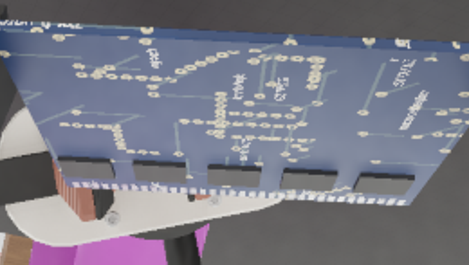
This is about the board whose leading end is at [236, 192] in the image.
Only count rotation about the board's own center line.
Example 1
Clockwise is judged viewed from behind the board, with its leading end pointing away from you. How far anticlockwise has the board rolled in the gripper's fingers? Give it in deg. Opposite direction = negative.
2
